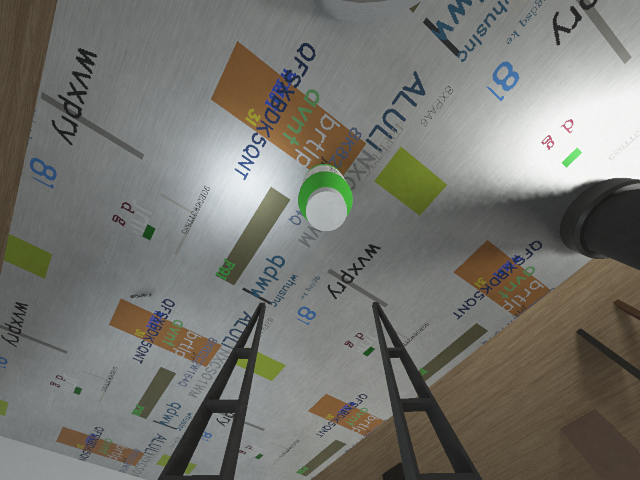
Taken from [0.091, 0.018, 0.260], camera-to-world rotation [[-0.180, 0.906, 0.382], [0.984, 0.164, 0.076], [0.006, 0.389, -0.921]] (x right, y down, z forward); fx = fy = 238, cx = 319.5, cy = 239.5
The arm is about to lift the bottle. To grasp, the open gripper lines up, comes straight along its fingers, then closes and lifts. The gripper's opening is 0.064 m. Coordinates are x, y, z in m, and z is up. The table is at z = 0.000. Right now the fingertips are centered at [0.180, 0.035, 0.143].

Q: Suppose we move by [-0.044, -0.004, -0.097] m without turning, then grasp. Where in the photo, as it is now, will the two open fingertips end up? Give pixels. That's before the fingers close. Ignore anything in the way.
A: [288, 196] and [358, 195]

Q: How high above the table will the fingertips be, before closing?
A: 0.046 m

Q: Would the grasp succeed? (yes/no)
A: yes

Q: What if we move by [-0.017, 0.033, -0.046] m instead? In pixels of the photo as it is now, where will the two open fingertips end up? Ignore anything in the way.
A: [322, 254] and [407, 253]

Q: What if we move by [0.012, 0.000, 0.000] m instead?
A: [263, 319] and [367, 319]

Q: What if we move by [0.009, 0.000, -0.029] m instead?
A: [272, 288] and [360, 288]

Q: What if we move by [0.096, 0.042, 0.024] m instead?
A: [308, 451] and [403, 450]

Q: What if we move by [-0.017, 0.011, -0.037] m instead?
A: [293, 255] and [382, 255]

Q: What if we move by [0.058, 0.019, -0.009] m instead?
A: [286, 364] and [374, 363]

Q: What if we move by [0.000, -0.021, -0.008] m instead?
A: [234, 291] and [336, 291]

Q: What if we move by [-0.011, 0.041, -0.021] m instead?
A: [333, 280] and [428, 280]
